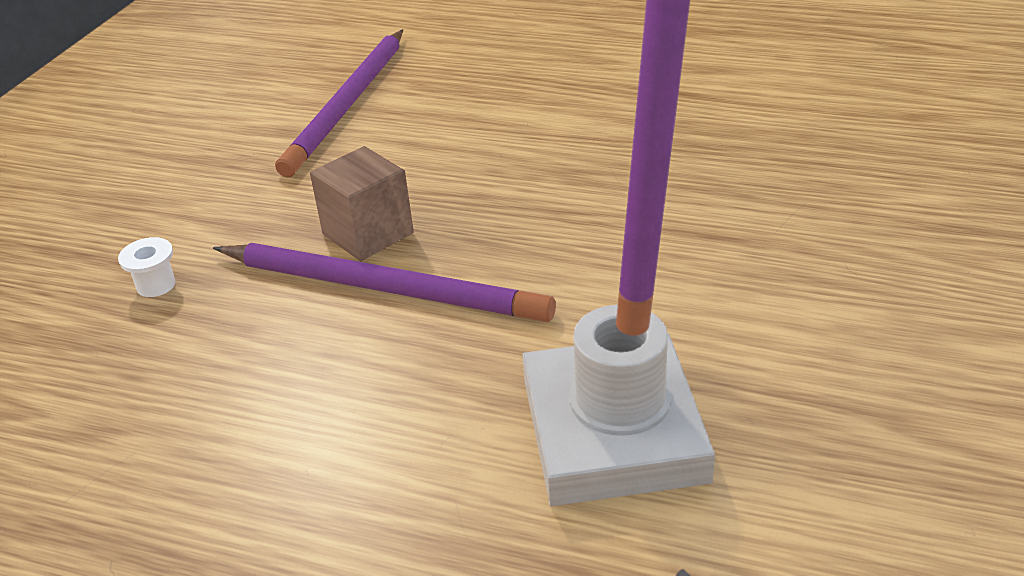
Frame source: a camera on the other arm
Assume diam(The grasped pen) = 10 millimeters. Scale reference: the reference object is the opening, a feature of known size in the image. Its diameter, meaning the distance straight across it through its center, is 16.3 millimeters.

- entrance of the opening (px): x=620, y=333
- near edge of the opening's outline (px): x=620, y=351
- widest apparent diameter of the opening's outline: 53 px
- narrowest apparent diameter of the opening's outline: 34 px
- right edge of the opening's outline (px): x=646, y=333
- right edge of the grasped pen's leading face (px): x=645, y=326
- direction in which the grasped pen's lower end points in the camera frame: [0.00, 0.72, 0.69]
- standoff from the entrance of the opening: 9 mm
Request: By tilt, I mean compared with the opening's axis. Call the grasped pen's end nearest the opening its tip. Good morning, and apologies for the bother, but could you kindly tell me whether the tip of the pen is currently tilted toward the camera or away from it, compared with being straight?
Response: Away
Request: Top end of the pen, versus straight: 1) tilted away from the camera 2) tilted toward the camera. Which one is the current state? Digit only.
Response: 2
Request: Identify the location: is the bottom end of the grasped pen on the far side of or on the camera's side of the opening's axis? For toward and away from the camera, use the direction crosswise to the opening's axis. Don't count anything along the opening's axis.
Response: camera's side
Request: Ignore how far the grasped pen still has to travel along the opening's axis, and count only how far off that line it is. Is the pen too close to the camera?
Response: Yes.
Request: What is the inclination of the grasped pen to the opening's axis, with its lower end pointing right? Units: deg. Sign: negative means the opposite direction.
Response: -4
